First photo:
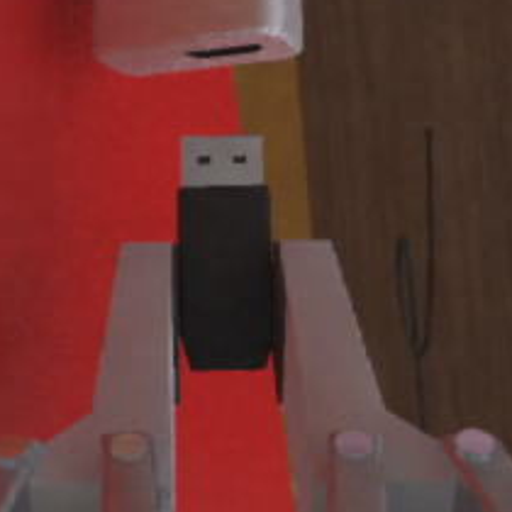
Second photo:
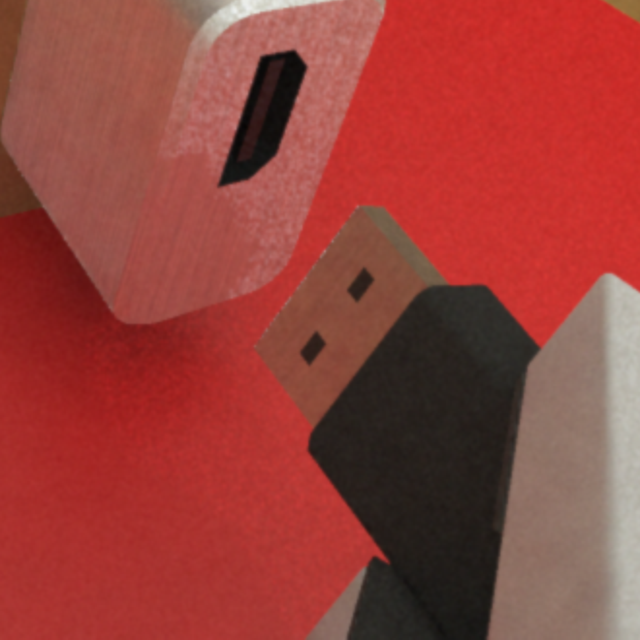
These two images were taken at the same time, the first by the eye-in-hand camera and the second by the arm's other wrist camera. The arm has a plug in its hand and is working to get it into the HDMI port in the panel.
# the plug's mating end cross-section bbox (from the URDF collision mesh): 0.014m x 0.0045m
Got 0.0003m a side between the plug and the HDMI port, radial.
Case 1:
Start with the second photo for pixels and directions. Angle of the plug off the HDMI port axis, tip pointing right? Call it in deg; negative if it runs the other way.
-1

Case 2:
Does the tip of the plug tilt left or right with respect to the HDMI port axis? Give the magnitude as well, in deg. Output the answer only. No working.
1 degree left
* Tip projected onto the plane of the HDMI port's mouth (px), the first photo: (219, 42)
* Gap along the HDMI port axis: 17.3 mm
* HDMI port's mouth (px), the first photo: (225, 51)
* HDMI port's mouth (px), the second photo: (265, 117)
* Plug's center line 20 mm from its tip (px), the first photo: (224, 251)
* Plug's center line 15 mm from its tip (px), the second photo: (443, 424)
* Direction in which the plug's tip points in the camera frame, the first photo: [-0.02, -0.99, 0.14]

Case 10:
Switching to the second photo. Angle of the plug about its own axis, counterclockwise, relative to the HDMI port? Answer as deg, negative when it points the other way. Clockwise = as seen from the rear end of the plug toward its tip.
-22
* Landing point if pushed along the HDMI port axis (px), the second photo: (208, 121)

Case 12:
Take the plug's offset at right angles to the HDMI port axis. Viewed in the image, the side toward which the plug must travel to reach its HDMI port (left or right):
Right

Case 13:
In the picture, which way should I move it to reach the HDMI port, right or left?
right
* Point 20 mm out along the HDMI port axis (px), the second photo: (400, 290)
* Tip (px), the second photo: (324, 275)

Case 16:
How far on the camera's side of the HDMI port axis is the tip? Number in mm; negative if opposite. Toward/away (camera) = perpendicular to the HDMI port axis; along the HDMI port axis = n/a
4.3

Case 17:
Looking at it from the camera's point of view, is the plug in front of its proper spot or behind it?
front
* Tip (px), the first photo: (220, 138)
